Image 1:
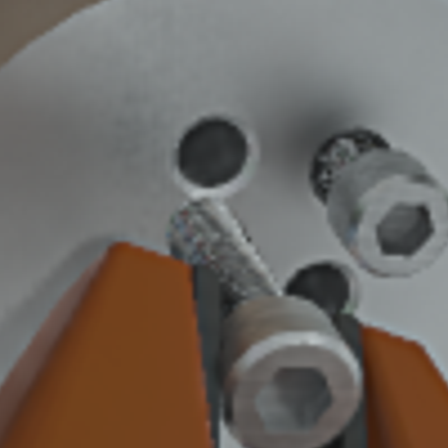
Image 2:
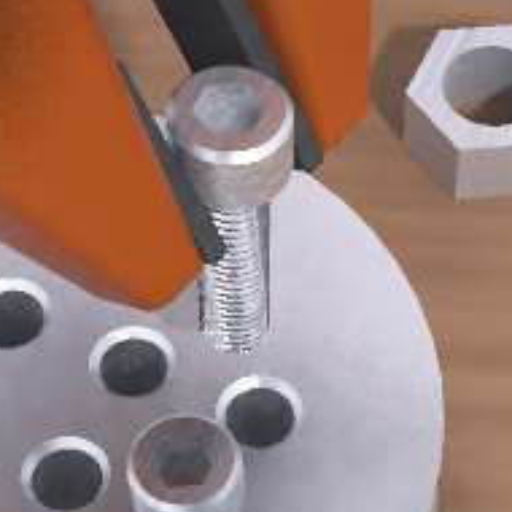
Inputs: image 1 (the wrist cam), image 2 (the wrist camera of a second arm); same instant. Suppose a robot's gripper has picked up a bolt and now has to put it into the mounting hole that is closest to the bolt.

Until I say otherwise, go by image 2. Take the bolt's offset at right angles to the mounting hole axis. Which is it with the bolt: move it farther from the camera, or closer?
Move it closer to the camera, 4 mm.
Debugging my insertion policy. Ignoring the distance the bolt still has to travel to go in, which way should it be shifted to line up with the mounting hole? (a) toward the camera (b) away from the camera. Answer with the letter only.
a
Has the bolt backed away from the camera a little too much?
Yes
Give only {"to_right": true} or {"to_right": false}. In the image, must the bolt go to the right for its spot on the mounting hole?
{"to_right": true}
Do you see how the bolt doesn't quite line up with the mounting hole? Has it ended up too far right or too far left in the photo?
It's ended up too far left.
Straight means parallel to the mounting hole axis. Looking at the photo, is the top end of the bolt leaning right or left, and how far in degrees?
Right, 3°
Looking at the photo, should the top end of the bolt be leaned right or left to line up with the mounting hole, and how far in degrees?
Left, 3°
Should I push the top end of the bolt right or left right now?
Left
